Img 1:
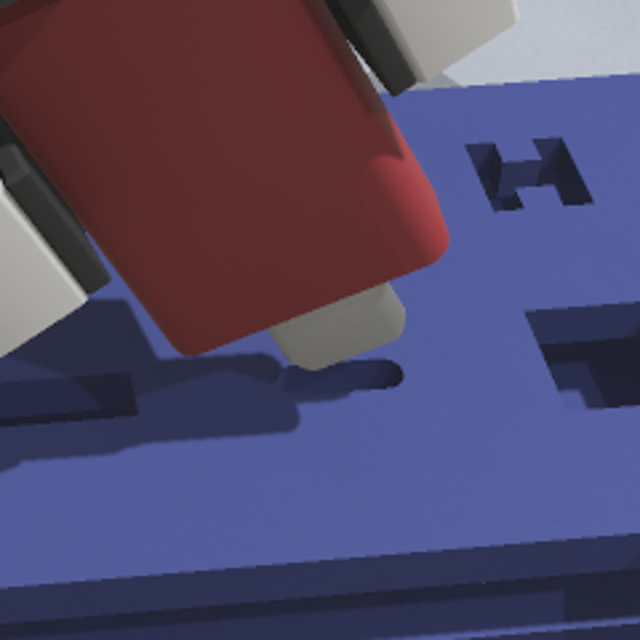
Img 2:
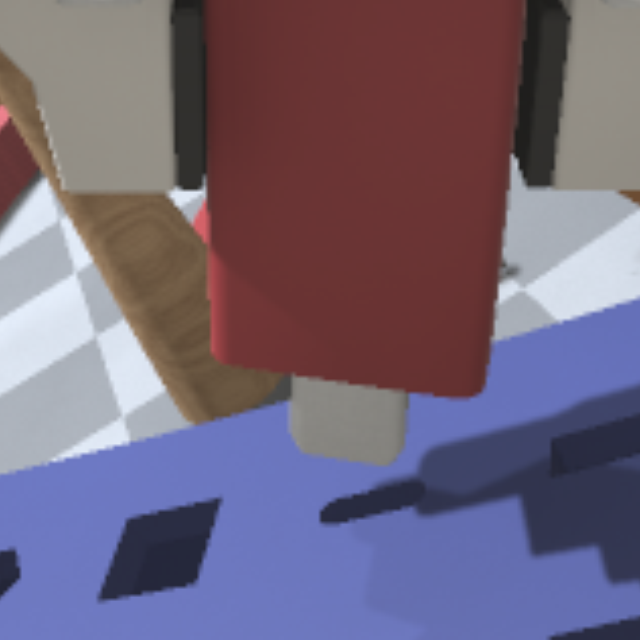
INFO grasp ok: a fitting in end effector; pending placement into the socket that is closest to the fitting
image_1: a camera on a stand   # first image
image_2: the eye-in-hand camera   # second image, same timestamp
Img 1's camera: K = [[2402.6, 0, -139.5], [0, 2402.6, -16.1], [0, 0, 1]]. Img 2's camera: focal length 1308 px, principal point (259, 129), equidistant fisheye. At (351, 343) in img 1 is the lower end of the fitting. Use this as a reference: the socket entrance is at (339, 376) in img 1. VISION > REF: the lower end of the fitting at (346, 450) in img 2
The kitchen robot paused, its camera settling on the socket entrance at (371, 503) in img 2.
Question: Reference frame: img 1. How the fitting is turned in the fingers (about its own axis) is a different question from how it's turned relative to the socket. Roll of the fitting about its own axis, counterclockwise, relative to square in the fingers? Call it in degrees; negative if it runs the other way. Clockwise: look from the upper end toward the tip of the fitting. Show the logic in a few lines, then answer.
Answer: Across its tip, its midline runs from (302, 362) to (402, 323)
Square in the fingers, that would run from (306, 372) to (397, 314)
So it's rolled about 15° clockwise
Answer: -15

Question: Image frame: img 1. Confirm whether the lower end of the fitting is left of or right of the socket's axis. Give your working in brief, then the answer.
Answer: Tip at (351, 343), socket at (339, 376)
Gap along the axis ≈ 6.5 mm
Pushed straight in, it lands at (345, 390)
Its miss has a component of 7.7 px right
Scale that way ≈ 10.46 px/mm
Offset = 7.7 / 10.46 = 0.7 mm
Answer: Right

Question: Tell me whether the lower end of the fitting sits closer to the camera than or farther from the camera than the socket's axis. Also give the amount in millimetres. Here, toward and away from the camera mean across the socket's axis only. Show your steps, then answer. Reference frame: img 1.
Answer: Img 1: tip at (351, 343), socket at (339, 376)
Img 2: tip at (346, 450), socket at (371, 503)
Let g be the gap along the axis, d the offset away from img 1's camera, and s the offset to the right in img 1
s ≈ 0.7 mm
In img 1 it looks 3.4 mm out along the axis: 0.7 g + 0.71 d = 3.4
In img 2 it looks 6.1 mm out along the axis: 0.79 g - 0.4 d + 0.47 s = 6.1
Solving: g = 6.5 mm, d = -1.6 mm
Answer: 1.6 mm closer

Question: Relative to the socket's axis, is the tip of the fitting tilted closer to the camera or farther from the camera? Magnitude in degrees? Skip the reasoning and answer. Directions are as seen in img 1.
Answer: 14 deg farther

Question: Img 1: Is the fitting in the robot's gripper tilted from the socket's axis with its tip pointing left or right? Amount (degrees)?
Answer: 25 deg right

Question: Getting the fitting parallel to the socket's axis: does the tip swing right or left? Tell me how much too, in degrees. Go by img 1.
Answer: 25 deg left
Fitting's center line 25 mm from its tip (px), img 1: (253, 193)
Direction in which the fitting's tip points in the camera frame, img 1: [0.48, 0.63, 0.61]
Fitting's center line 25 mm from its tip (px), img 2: (356, 251)
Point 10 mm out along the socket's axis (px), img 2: (330, 439)
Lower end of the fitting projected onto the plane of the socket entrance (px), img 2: (372, 491)
